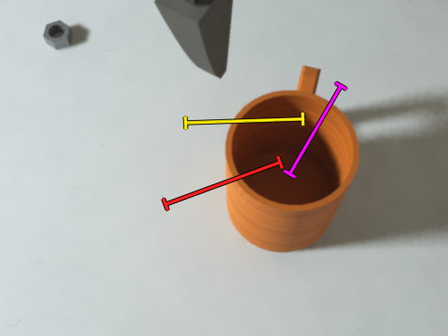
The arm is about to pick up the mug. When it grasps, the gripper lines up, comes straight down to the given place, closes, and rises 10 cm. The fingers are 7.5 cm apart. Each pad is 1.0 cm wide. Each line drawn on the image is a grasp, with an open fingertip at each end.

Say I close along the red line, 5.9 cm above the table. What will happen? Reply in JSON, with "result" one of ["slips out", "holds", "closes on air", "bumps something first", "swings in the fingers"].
{"result": "holds"}
